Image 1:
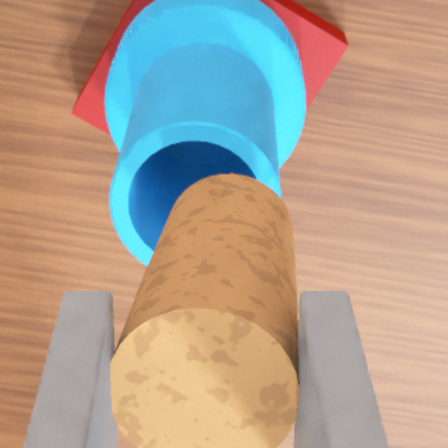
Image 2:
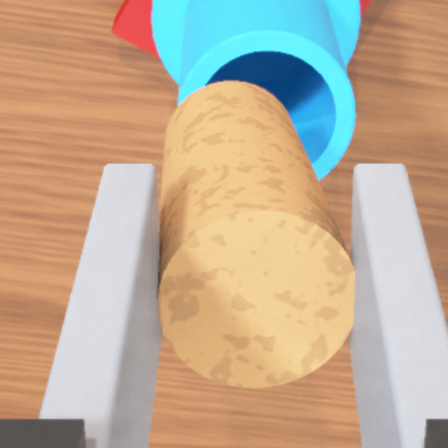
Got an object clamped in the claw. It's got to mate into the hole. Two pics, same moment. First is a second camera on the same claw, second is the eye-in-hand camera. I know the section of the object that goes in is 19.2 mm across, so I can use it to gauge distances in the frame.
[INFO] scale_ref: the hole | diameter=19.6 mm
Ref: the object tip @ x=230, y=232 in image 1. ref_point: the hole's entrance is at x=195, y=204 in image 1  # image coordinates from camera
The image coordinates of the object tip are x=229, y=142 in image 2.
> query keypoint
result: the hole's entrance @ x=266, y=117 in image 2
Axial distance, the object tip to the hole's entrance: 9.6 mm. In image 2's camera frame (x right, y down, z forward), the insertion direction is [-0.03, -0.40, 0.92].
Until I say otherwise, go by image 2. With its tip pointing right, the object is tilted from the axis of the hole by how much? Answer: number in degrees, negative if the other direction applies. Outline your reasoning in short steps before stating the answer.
Tip at x=229, y=142
30 mm back along its center line: x=248, y=246
If it were straight, that would be at x=232, y=246
The difference has a component of 15.8 px right
At about 9.1 px/mm, that's 15.8 / 9.1 = 1.7 mm
Its tail end leans asin(1.7 / 30) = 3° that way, so its tip points left
Answer: -3
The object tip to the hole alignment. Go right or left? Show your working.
Tip at x=229, y=142, hole at x=266, y=117
Gap along the axis ≈ 9.6 mm
Pushed straight in, it lands at x=229, y=116
Its miss has a component of 37.1 px left
Scale that way ≈ 7.17 px/mm
Offset = 37.1 / 7.17 = 5.2 mm
Answer: right
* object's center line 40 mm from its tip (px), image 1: x=204, y=382
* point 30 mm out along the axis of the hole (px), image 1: x=185, y=298
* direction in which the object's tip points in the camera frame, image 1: [0.09, -0.45, 0.89]
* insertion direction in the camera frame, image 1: [0.03, -0.45, 0.89]
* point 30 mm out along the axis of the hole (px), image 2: x=276, y=209
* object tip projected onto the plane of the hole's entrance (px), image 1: x=230, y=206
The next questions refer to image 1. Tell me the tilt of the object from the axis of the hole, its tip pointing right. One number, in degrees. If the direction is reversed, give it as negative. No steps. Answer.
3
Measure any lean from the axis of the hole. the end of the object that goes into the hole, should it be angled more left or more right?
left
